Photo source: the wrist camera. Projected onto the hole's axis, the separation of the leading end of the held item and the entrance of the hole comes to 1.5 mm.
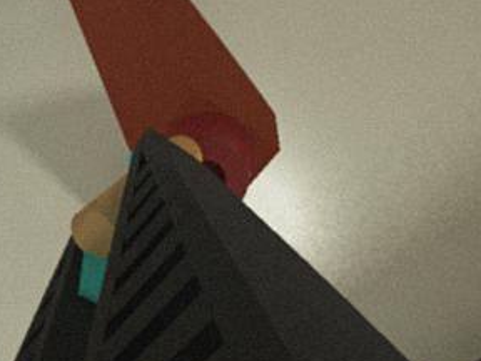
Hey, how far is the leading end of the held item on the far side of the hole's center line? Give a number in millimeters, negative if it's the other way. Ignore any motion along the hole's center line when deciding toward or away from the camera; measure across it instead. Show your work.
Tip at [182, 155], hole at [204, 179]
Gap along the axis ≈ 1.5 mm
Pushed straight in, it lands at [183, 152]
Its miss has a component of 23.5 px to the near side
Scale that way ≈ 4.21 px/mm
Offset = 23.5 / 4.21 = 5.6 mm
=> -5.6

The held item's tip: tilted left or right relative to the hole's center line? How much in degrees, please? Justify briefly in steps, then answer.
Tip at [182, 155]
30 mm back along its center line: [112, 217]
If it were straight, that would be at [166, 232]
The difference has a component of 55.9 px left
At about 5.99 px/mm, that's 55.9 / 5.99 = 9.3 mm
Its rear end leans asin(9.3 / 30) = 18° that way, so its tip points right
=> 18° right

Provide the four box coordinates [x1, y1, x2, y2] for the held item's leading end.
[164, 135, 202, 174]

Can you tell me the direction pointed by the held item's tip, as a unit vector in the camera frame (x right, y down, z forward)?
[0.46, -0.43, 0.78]

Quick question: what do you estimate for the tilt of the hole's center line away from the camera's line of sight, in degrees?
28

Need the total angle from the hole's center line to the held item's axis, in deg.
18
